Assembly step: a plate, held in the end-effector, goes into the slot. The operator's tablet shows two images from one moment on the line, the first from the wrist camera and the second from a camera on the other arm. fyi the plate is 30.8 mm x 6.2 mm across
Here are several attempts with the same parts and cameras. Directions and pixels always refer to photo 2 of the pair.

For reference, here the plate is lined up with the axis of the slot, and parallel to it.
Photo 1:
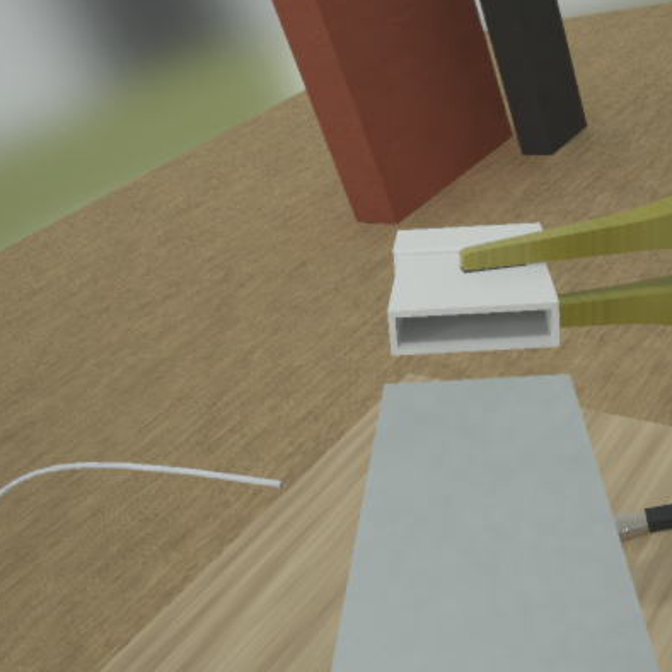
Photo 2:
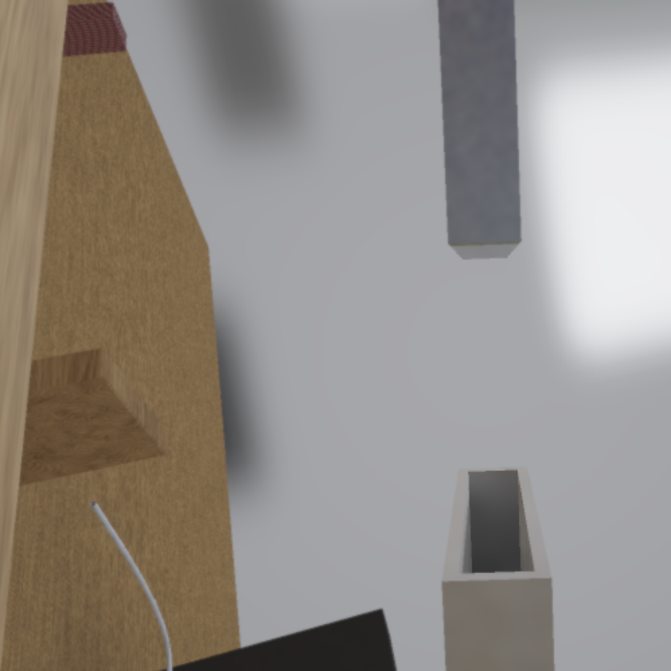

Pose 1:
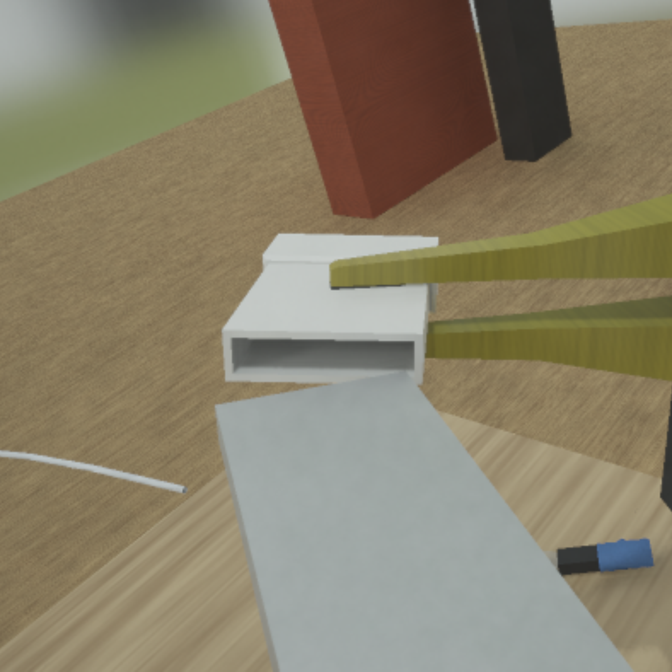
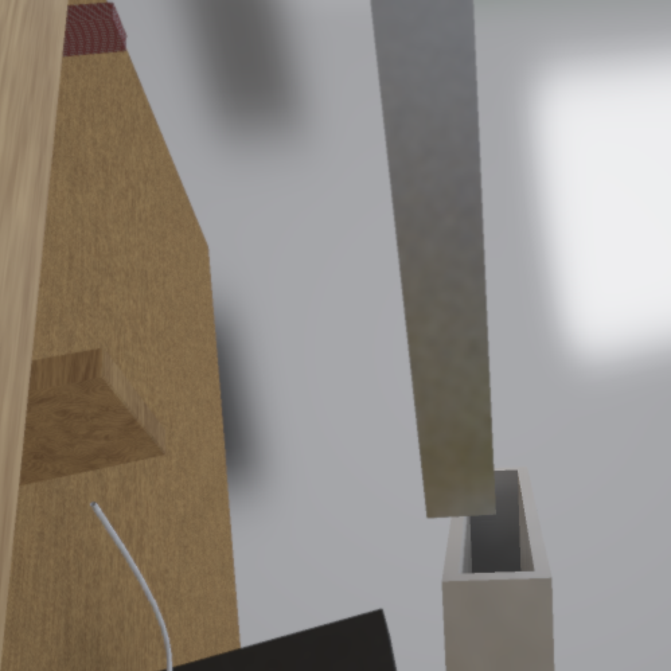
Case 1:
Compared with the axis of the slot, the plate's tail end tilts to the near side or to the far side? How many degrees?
22 degrees to the near side

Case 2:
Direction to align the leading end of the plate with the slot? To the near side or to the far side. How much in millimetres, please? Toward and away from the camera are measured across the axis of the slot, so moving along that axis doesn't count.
0.1 mm to the far side

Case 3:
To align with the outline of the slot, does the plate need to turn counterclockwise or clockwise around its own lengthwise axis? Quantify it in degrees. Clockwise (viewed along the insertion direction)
2 degrees clockwise
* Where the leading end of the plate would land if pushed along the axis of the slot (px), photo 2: (463, 512)

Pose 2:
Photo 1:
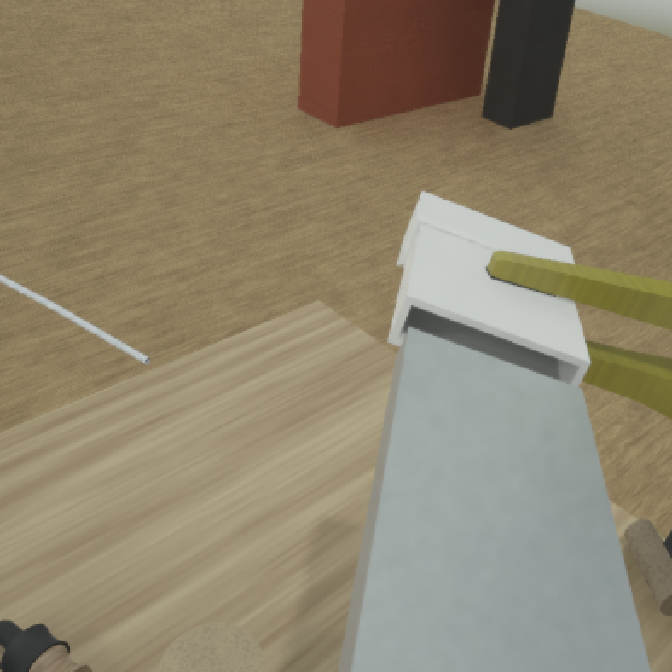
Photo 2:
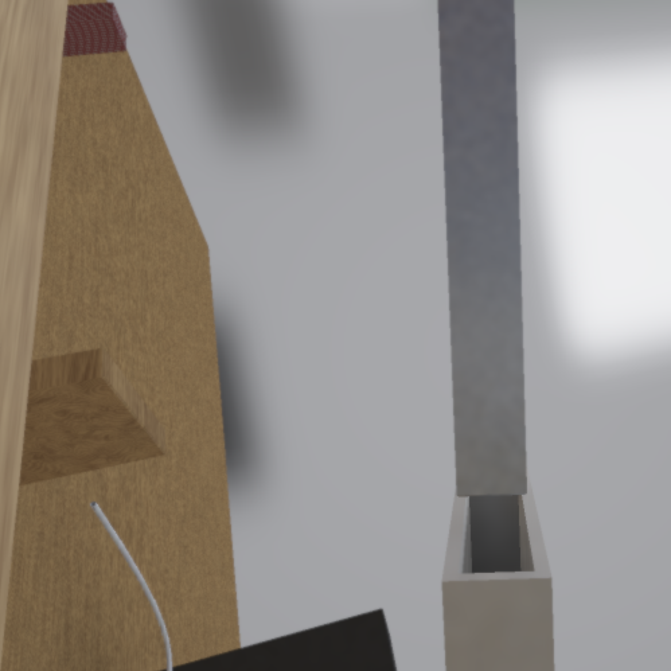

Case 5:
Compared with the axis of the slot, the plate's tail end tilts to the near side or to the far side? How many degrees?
0 degrees

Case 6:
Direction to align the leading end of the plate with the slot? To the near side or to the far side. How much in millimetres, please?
0.0 mm

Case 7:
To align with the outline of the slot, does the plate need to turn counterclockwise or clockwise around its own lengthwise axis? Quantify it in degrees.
0 degrees
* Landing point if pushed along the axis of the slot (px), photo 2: (492, 510)

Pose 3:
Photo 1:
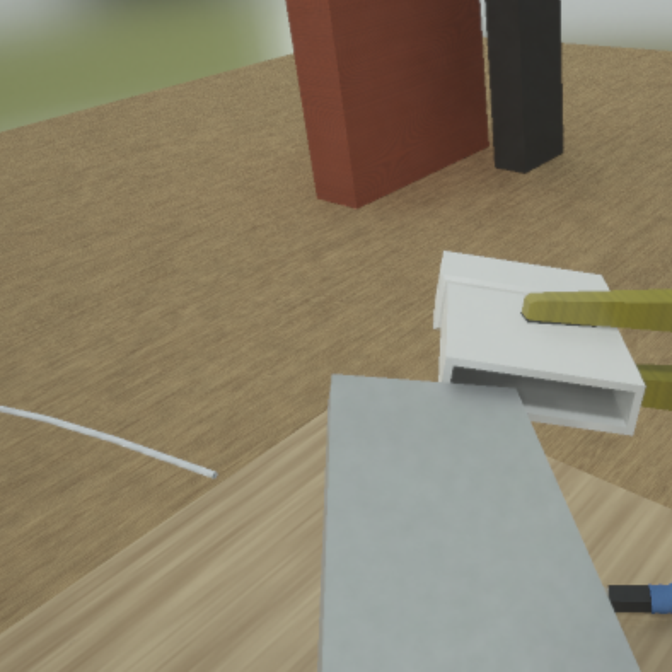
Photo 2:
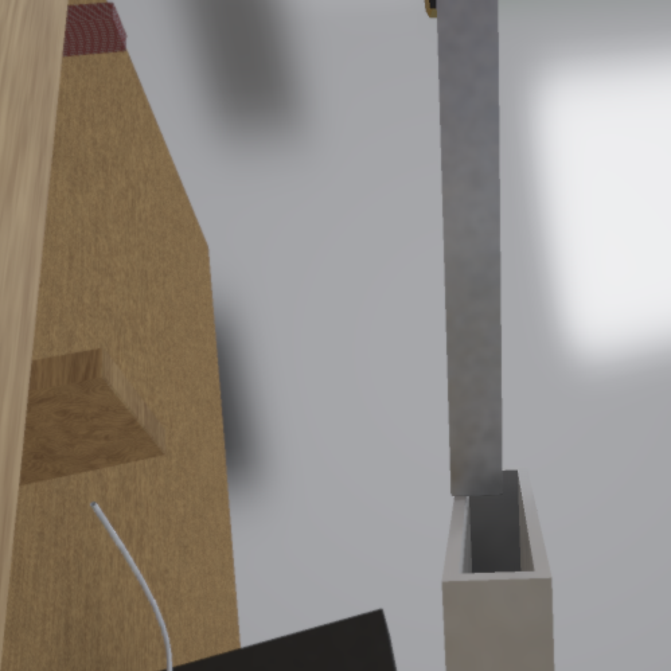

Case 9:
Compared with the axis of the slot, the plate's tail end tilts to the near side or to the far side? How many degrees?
7 degrees to the near side

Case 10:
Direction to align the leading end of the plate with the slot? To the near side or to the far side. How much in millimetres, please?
19.9 mm to the near side

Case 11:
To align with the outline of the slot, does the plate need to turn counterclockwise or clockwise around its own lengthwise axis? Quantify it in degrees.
1 degree clockwise
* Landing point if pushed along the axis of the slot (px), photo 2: (477, 462)

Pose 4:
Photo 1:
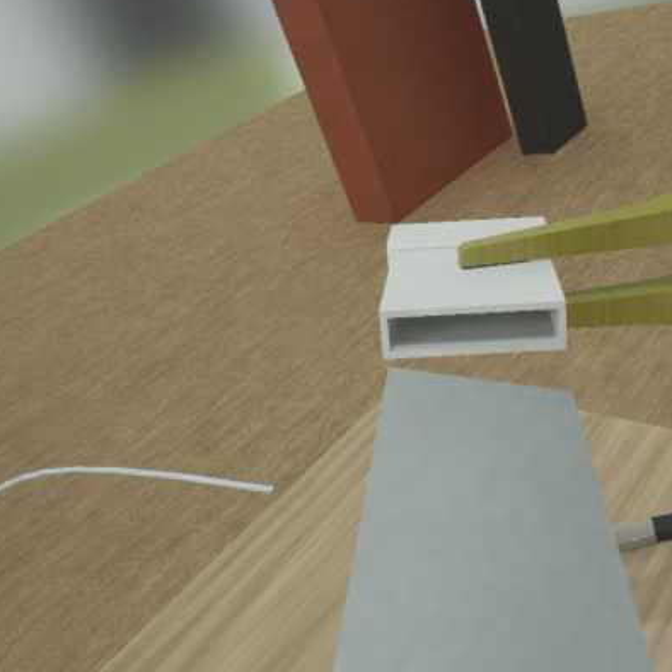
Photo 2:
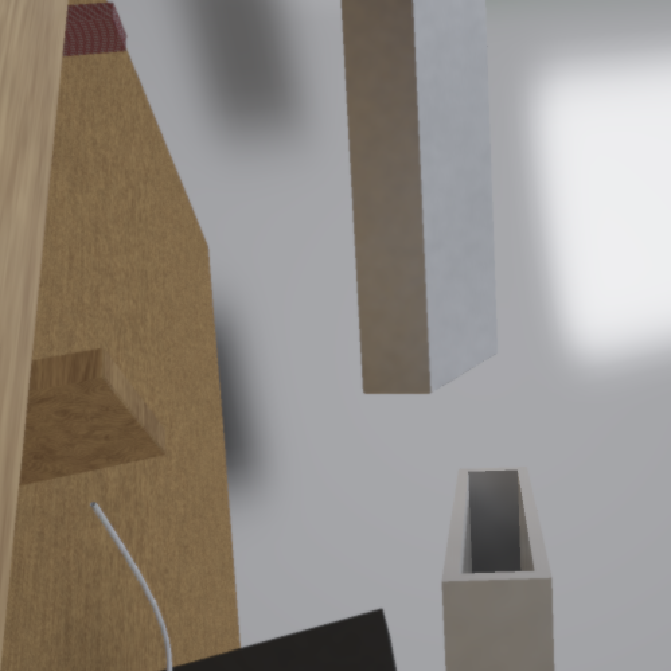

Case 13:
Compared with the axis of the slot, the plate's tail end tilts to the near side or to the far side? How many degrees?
0 degrees

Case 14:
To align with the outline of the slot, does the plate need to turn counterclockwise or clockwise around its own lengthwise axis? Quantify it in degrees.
12 degrees counterclockwise
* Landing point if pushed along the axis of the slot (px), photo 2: (450, 512)

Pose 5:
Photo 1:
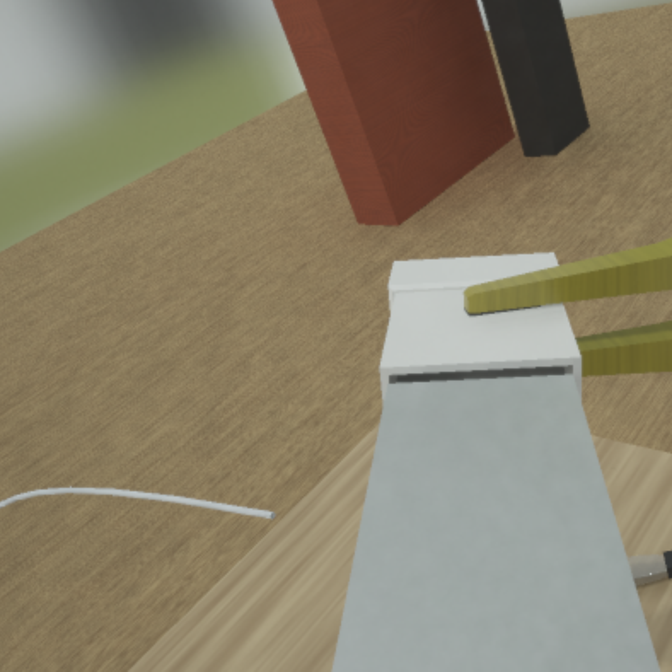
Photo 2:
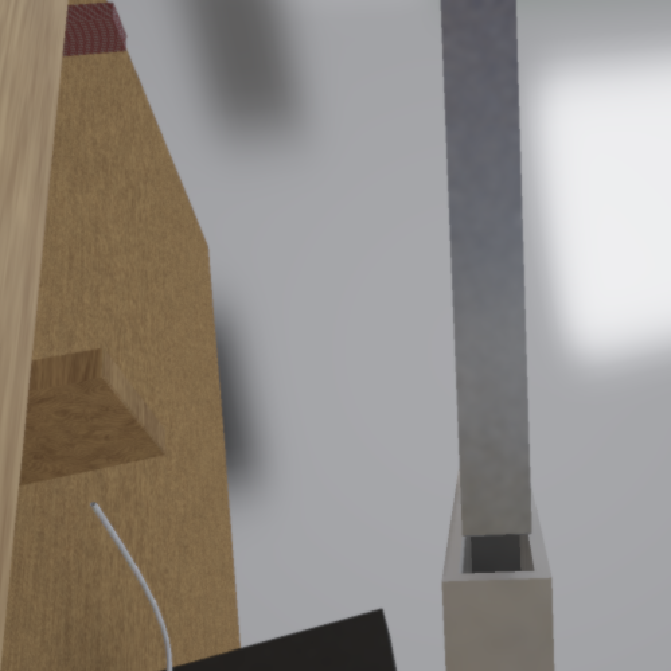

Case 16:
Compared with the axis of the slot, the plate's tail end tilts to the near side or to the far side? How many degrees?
0 degrees

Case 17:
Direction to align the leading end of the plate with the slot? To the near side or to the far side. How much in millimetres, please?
0.2 mm to the near side

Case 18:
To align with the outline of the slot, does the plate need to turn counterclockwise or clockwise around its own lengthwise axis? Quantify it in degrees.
0 degrees
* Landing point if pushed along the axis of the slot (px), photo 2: (495, 510)
